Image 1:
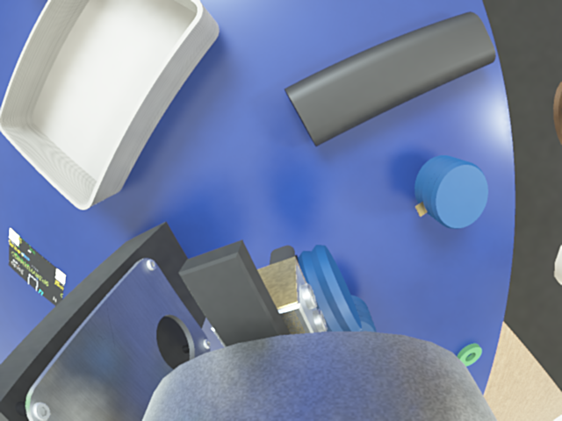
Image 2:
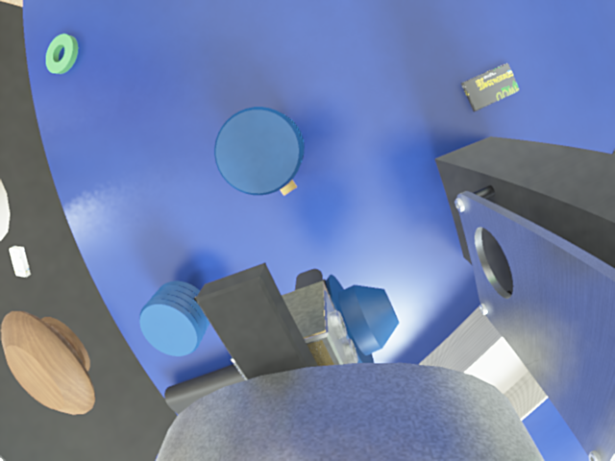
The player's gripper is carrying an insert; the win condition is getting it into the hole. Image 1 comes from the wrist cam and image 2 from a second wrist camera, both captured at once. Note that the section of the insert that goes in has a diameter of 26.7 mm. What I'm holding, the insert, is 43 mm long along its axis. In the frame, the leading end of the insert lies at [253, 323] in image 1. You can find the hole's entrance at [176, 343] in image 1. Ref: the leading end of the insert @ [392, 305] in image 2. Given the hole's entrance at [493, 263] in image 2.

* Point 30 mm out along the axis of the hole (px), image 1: [227, 329]
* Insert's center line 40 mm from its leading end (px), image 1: [337, 289]
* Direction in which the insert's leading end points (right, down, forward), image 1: [-0.89, 0.44, 0.15]
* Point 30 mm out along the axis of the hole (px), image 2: [424, 294]
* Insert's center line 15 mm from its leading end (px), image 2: [355, 322]
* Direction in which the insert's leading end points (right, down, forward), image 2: [0.89, -0.44, -0.15]
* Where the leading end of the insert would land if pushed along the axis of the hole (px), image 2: [492, 260]
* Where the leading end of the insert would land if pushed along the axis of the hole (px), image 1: [178, 345]

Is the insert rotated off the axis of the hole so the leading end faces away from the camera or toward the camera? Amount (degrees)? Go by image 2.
Toward, 2°

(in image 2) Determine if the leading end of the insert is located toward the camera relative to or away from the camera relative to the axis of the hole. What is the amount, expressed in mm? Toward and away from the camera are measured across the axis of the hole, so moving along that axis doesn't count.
Toward, 0.8 mm

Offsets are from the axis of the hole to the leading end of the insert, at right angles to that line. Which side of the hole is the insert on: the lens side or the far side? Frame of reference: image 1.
the far side

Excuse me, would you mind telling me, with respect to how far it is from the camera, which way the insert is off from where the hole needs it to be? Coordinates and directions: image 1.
Too far from the camera
